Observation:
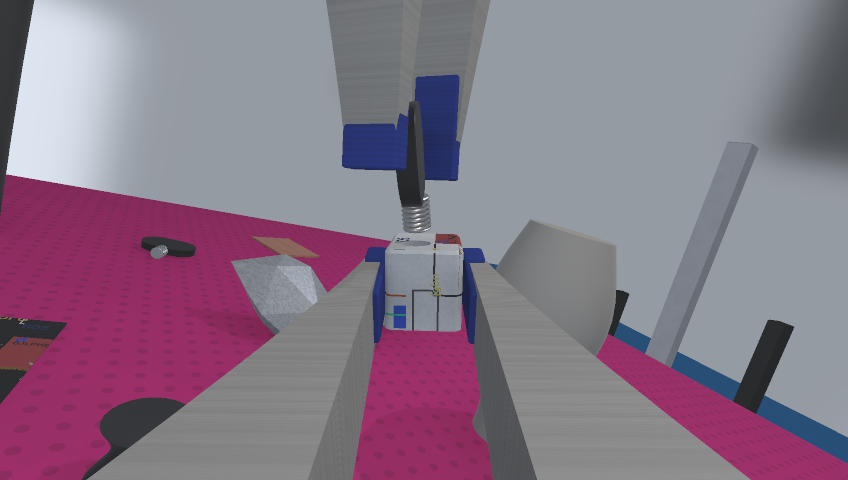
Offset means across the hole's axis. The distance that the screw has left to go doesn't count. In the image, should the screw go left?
Yes
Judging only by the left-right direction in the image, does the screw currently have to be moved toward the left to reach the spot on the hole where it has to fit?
Yes
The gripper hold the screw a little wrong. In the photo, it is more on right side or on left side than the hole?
Right side
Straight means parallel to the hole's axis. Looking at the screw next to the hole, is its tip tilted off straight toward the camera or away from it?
Its tip is tilted off away from the camera.
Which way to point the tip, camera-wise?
Toward the camera.
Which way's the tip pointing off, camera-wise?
Away from the camera.
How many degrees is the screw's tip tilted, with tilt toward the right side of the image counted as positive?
5°
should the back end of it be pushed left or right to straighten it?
right
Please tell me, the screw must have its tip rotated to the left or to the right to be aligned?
To the left.
